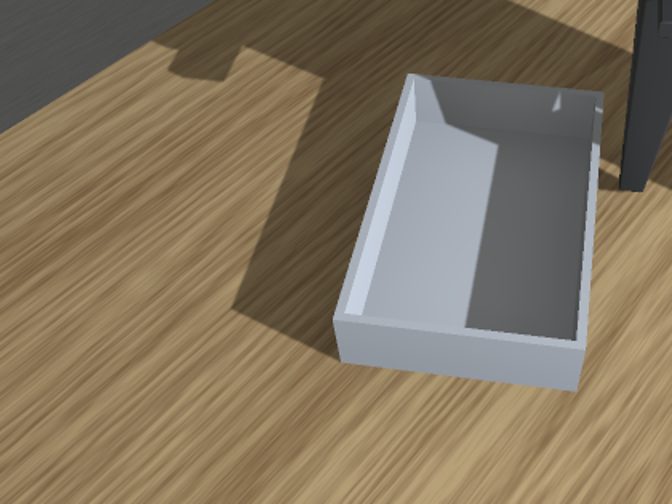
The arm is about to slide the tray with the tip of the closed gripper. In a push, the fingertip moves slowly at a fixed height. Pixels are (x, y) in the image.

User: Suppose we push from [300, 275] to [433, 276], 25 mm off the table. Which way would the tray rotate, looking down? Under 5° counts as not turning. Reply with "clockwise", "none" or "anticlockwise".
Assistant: anticlockwise
